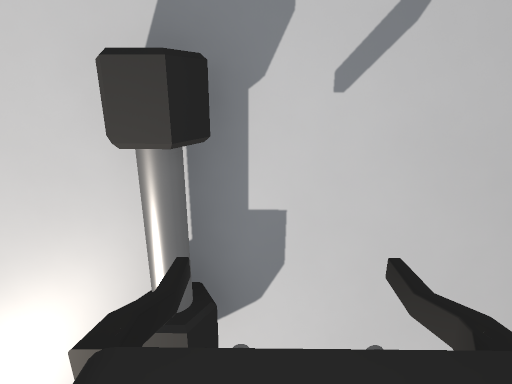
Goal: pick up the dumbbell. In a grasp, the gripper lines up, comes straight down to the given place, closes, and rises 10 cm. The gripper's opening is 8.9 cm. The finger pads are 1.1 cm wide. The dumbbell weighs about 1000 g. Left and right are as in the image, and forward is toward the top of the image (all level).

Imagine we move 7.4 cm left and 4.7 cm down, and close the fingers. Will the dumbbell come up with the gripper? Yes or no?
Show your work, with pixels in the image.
Open fingertips: (83, 223) and (231, 223)
Their height above the table: 1.6 cm
Way in: clear.
The fingers overlap it by 2.0 cm from their tips.
Width at the pads: 2.3 cm
Once gripped, the pads press on it head-on.
Weight: about 1000 g
Center of mass: (166, 228), 0.0 cm horizontally from the middle of where it's gripped
The pads can hold that.
Answer: Yes

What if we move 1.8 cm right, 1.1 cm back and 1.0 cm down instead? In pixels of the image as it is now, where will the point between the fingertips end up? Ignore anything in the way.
(322, 276)

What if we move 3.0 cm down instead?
(283, 237)
